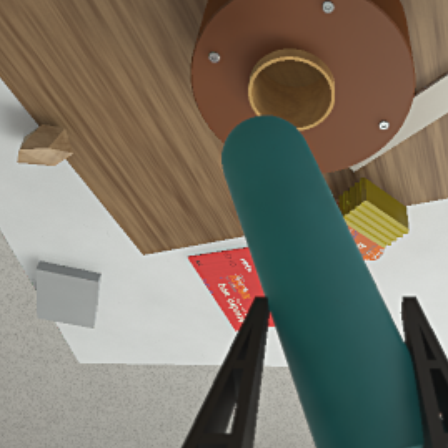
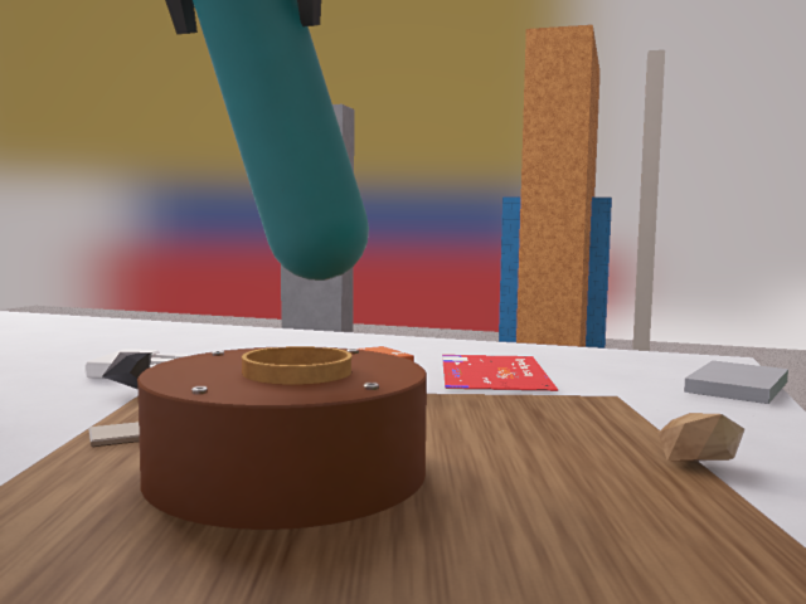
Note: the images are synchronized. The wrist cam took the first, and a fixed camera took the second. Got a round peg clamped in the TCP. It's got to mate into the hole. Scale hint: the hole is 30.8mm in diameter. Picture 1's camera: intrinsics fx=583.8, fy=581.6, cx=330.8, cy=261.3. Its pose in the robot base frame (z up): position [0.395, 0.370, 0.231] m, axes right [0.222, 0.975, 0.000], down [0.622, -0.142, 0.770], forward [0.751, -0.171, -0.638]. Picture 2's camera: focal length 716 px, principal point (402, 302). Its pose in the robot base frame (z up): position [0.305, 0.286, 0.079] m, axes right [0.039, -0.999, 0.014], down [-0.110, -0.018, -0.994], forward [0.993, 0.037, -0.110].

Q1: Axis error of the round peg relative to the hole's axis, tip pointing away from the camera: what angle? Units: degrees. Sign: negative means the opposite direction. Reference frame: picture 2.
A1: -8
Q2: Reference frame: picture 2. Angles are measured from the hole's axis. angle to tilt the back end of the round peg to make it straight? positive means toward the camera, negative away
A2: +8°
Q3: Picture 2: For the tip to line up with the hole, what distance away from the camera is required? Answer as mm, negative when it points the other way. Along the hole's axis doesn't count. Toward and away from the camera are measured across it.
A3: 5
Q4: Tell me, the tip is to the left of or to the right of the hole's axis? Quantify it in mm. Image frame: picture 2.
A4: right, 11 mm
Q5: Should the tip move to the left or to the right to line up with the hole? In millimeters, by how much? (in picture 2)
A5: left, 11 mm
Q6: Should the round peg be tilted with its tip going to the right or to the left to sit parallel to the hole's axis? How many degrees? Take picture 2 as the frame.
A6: left, 17 deg
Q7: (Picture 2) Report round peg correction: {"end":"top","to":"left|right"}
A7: {"end":"top","to":"right"}
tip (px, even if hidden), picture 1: (255, 134)
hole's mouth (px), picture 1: (291, 95)
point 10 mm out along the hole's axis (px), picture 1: (290, 111)
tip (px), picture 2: (332, 277)
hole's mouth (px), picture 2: (297, 355)
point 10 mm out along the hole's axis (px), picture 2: (297, 323)
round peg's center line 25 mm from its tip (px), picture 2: (308, 197)
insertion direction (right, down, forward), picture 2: [-0.01, 0.99, 0.11]
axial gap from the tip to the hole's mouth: 24 mm
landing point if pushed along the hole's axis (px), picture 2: (332, 358)
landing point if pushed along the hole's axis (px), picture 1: (260, 94)
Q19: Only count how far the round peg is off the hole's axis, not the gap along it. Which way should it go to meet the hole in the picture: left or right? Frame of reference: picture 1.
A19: Right
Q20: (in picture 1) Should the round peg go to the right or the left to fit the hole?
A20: It should go to the right.
